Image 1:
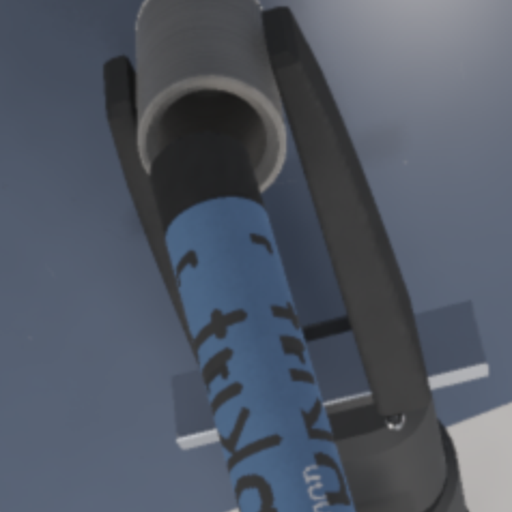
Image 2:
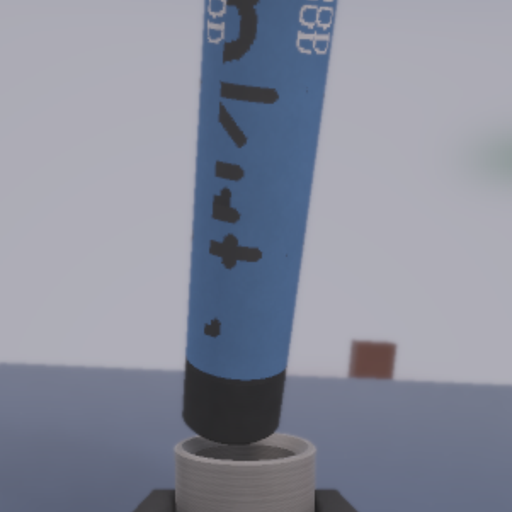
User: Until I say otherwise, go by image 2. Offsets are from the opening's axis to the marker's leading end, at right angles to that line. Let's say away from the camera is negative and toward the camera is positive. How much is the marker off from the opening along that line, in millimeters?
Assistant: -0.7 mm
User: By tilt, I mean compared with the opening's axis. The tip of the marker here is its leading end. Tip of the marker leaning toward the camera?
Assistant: No
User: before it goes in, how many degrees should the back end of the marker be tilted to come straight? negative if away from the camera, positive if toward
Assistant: -19°
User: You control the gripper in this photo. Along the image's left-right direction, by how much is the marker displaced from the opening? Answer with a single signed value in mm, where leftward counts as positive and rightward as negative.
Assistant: +2.6 mm
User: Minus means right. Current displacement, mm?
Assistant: 2.6 mm
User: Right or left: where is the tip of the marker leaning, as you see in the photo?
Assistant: left
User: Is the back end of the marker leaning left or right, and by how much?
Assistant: Right, 5°
